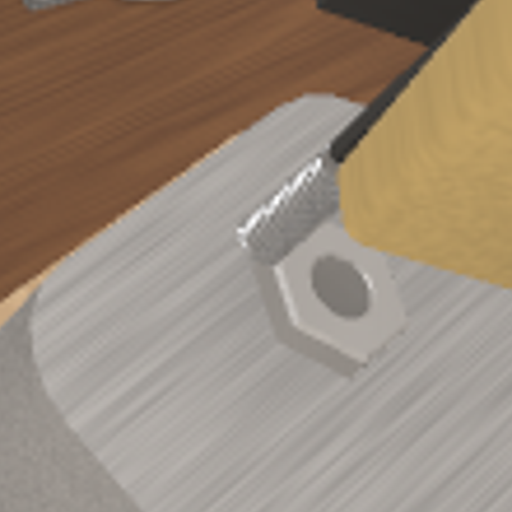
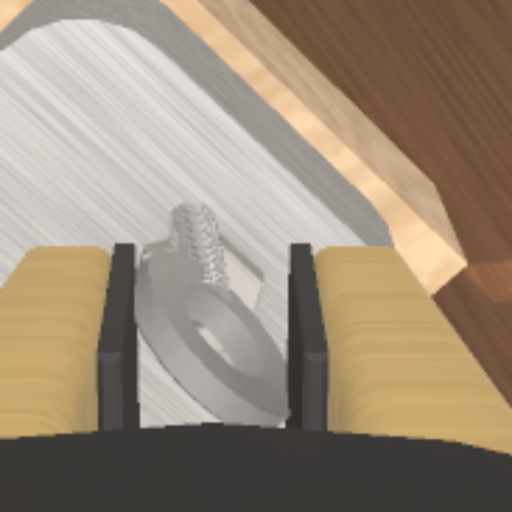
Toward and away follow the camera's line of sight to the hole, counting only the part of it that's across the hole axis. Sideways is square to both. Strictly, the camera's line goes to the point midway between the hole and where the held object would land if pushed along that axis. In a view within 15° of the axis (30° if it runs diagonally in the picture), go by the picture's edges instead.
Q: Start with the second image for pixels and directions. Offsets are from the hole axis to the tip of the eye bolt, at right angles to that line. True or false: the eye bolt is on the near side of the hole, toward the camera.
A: True

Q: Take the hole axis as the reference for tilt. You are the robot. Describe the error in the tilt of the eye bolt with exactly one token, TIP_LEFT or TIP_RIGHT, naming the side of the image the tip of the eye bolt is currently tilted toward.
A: TIP_LEFT

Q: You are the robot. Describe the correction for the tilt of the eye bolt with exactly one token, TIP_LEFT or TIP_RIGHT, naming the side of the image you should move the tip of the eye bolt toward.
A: TIP_RIGHT

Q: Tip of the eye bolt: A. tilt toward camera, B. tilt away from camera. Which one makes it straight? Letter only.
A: B
